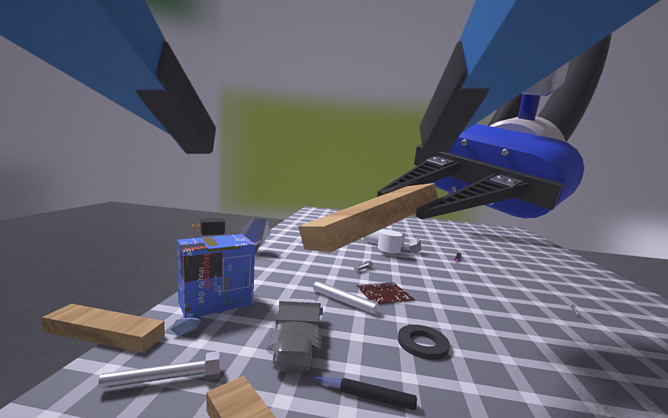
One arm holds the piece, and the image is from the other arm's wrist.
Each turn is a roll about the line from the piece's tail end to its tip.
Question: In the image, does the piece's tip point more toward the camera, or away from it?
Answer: Toward
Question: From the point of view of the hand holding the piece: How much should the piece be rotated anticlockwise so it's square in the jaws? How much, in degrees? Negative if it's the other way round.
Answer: 24
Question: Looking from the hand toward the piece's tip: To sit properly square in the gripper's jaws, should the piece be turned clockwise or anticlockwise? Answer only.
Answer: Anticlockwise
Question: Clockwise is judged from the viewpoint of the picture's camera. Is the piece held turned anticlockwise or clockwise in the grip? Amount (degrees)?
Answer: 24 degrees anticlockwise
